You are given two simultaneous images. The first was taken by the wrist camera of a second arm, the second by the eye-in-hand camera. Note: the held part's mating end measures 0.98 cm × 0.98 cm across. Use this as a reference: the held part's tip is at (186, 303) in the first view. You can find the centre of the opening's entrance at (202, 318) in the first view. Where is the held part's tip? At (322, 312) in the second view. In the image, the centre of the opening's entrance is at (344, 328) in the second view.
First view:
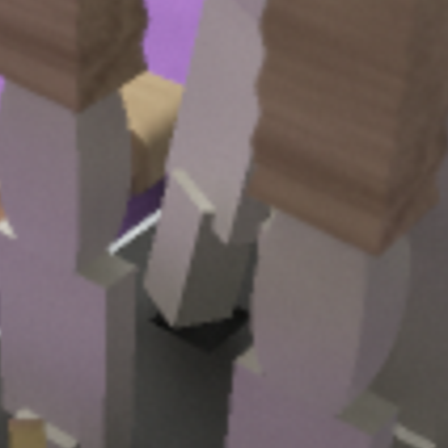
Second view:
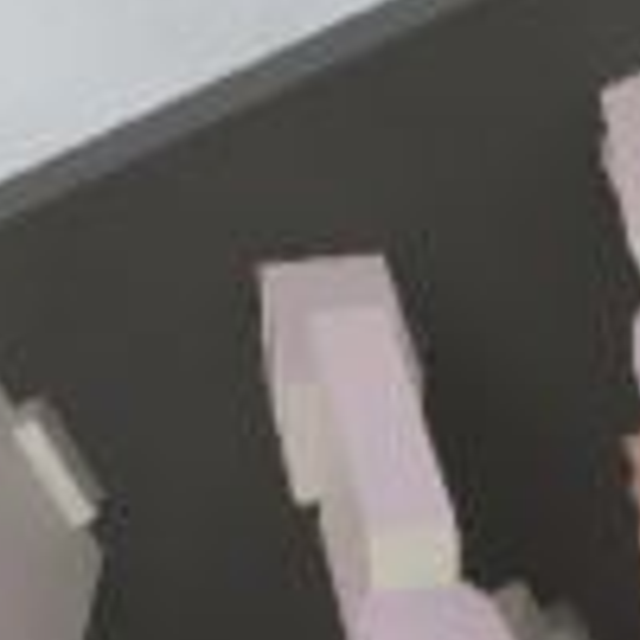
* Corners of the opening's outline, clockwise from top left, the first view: (148, 320), (195, 283), (255, 315), (209, 354)
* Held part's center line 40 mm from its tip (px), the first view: (245, 74)
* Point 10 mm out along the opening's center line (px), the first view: (205, 266)
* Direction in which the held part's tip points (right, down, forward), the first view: [-0.14, 0.80, 0.58]
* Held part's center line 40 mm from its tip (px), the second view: (393, 564)
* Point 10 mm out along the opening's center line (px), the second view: (341, 379)
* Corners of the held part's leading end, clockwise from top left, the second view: (261, 265), (378, 254), (382, 358), (268, 369)
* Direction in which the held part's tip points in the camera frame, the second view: [-0.22, -0.45, 0.86]
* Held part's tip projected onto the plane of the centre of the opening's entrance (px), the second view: (323, 303)
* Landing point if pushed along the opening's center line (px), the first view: (185, 312)
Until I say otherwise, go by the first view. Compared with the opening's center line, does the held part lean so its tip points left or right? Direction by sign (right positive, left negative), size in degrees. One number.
-8.7
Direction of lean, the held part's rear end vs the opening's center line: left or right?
Right
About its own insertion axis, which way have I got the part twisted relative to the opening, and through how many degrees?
Clockwise, through 24.3 degrees.
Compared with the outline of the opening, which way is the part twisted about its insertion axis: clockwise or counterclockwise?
It's twisted clockwise.
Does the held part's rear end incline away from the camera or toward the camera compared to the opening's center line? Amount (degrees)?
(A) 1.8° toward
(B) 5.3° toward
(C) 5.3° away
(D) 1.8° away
D
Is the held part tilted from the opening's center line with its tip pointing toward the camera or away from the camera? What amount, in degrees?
Toward, 1.8°
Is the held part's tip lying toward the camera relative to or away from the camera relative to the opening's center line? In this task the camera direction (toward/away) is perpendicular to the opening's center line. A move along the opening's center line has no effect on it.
Away
